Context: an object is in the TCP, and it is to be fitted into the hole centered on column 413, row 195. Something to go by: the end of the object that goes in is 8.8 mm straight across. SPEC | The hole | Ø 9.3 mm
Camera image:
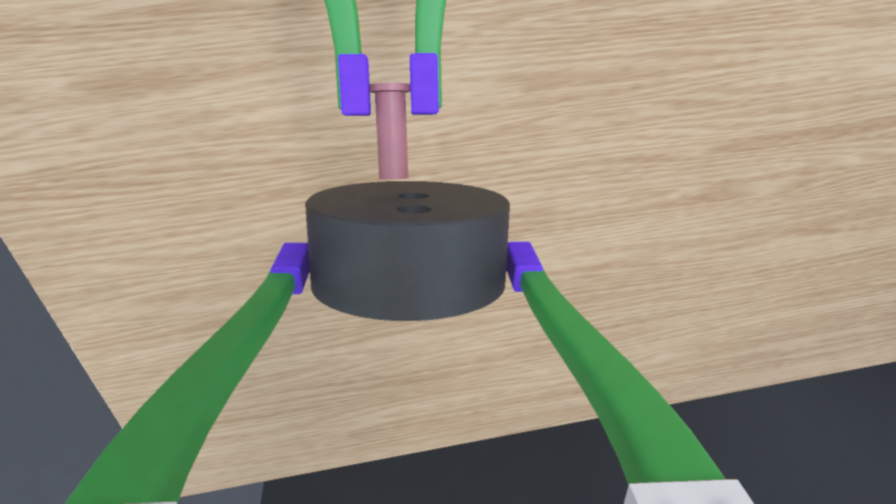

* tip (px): [393, 178]
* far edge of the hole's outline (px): [413, 192]
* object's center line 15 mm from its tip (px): [391, 126]
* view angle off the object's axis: 86°
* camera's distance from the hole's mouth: 15.2 cm
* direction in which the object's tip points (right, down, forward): [0.02, 0.98, 0.21]
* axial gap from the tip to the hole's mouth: 4.5 mm
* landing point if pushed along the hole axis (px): [393, 193]

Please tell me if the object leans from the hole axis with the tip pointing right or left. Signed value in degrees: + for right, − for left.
2

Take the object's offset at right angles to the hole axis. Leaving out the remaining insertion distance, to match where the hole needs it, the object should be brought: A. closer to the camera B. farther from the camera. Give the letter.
A

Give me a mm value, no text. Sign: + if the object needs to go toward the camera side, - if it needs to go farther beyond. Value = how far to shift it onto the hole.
3.7

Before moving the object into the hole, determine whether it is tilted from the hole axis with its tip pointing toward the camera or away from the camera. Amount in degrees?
6° toward

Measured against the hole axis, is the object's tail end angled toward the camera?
no

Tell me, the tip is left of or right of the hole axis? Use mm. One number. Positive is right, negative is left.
-5.7

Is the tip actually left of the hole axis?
yes
